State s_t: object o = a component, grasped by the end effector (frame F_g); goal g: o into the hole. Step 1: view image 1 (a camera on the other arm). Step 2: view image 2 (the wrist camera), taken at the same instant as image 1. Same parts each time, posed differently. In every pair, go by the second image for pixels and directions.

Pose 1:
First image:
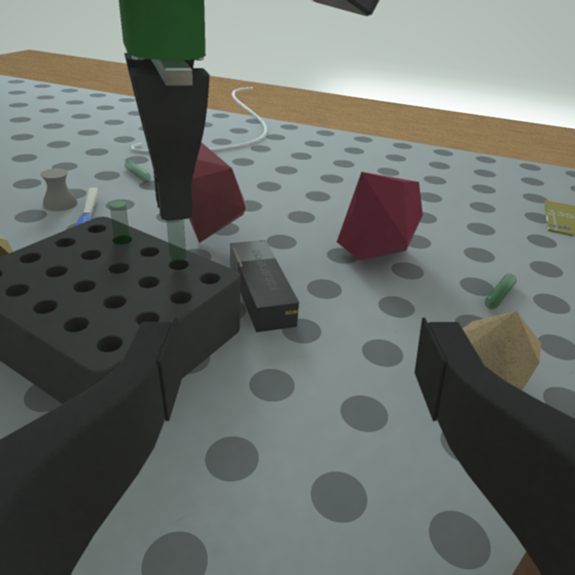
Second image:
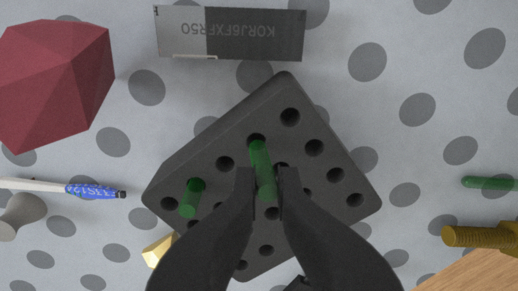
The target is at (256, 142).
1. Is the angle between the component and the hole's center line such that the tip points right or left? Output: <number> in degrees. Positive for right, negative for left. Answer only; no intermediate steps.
-7
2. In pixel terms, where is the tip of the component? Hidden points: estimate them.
(256, 144)
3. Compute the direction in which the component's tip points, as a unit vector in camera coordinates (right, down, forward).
[-0.12, -0.46, 0.88]

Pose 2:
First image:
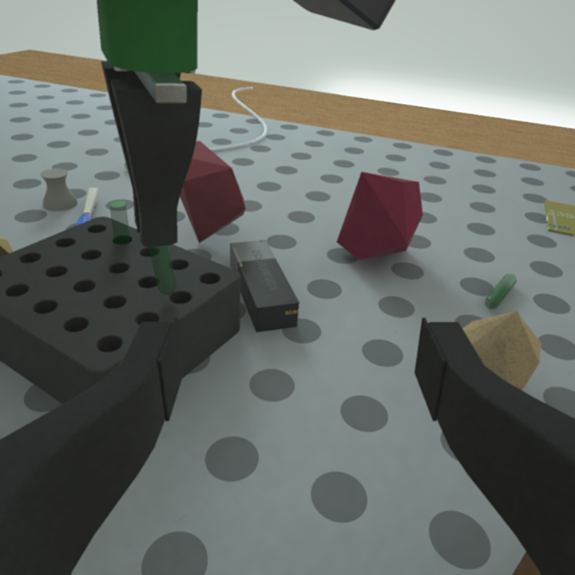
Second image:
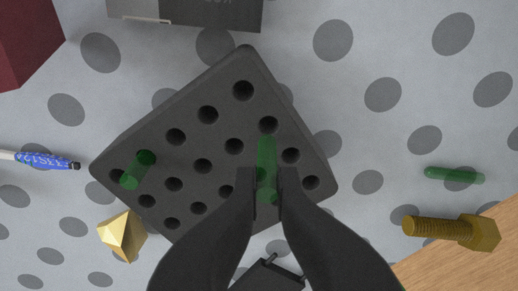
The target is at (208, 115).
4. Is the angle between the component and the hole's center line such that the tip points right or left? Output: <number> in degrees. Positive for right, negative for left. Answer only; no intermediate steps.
1
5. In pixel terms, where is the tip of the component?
(267, 138)
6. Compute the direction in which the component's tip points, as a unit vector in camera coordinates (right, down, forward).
[0.03, -0.56, 0.83]

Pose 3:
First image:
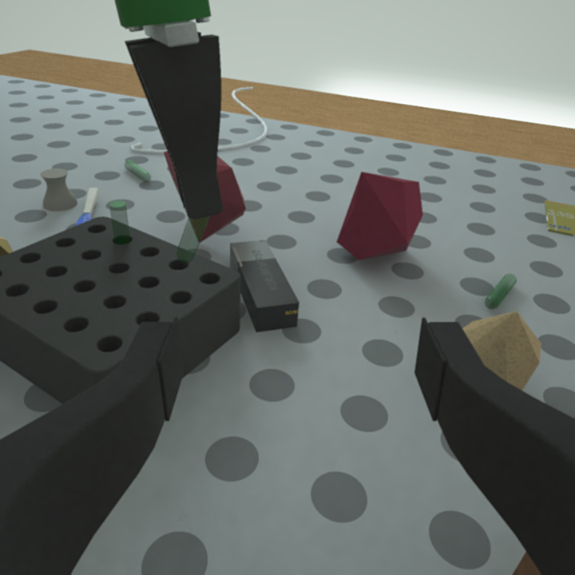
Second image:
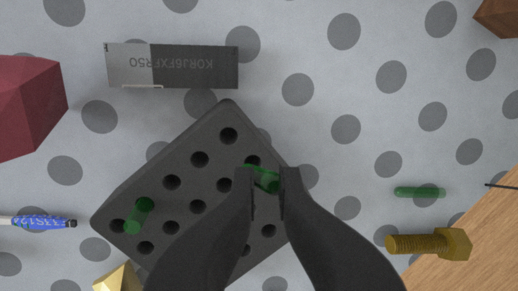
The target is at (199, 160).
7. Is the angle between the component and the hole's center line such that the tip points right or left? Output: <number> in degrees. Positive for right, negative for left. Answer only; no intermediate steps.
-9
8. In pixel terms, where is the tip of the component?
(245, 171)
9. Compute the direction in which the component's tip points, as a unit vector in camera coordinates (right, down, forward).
[-0.29, -0.02, 0.96]

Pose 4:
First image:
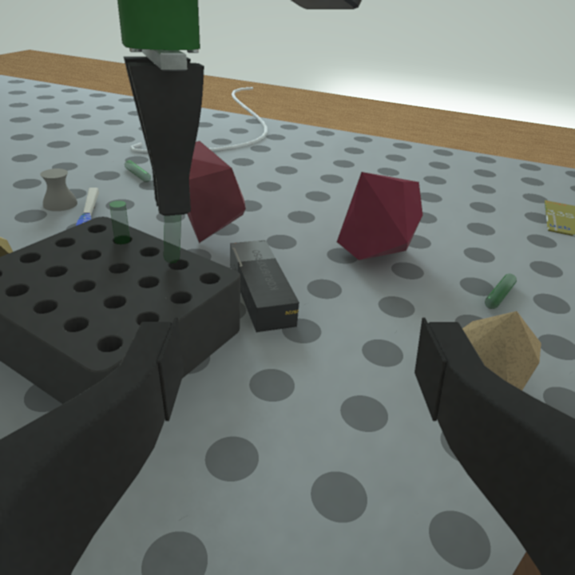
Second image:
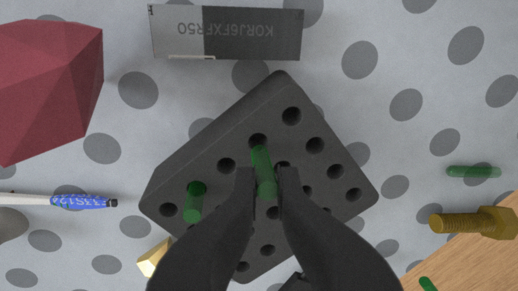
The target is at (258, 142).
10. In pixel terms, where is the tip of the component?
(258, 150)
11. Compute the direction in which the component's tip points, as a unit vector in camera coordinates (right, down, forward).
[-0.09, -0.36, 0.93]

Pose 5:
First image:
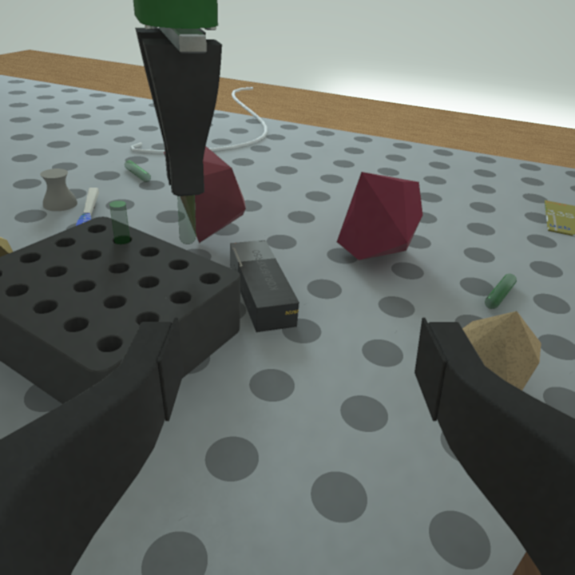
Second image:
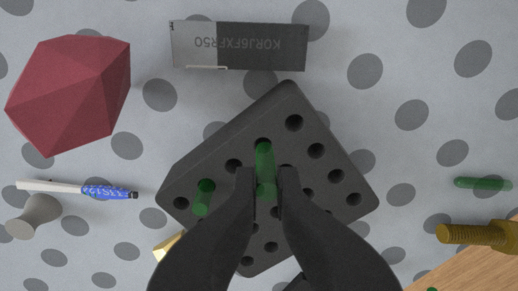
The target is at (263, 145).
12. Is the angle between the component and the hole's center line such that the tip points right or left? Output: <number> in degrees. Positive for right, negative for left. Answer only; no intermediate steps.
0
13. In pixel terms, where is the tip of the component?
(264, 146)
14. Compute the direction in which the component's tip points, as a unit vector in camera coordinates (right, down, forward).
[-0.01, -0.42, 0.91]

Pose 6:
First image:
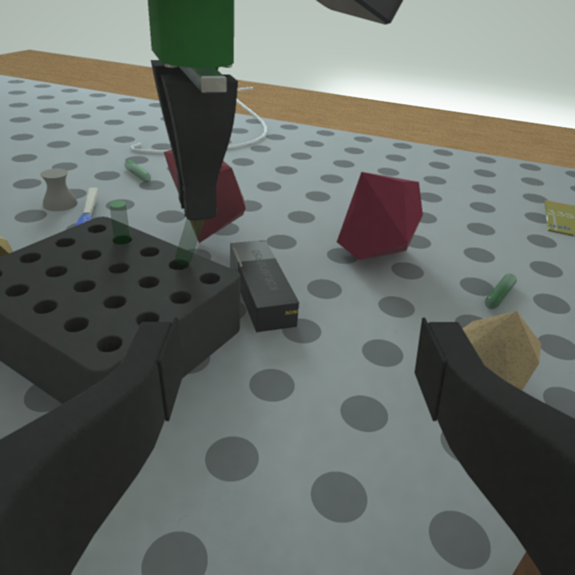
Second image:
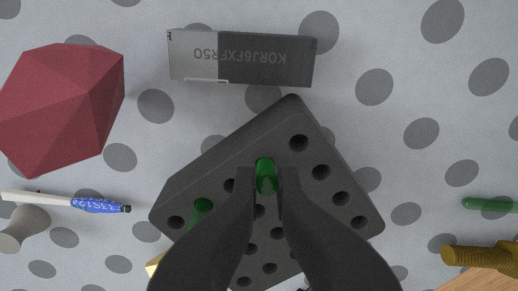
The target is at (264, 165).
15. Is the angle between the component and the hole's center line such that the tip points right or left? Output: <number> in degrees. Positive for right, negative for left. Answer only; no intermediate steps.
-1
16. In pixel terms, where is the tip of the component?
(265, 163)
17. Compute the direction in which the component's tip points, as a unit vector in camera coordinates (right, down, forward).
[0.00, -0.14, 0.99]
